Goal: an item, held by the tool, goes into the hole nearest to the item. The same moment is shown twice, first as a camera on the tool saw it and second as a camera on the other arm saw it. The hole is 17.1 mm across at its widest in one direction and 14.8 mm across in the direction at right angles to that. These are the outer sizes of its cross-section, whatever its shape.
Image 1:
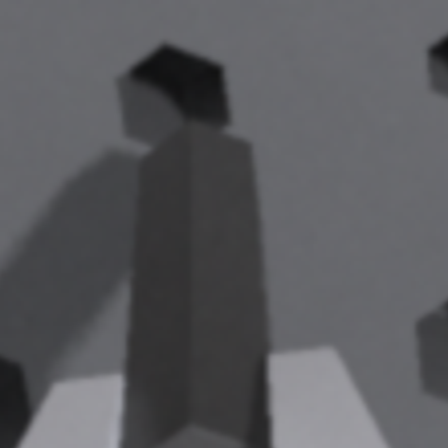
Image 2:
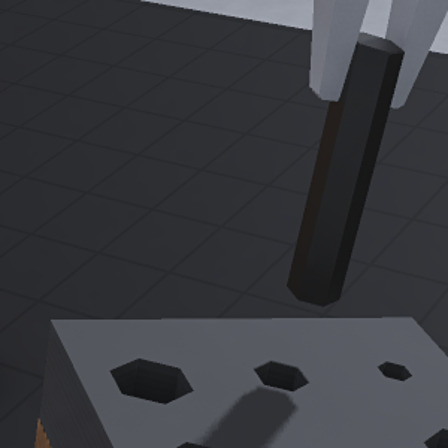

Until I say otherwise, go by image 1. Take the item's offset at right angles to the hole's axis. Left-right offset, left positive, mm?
-3.6 mm
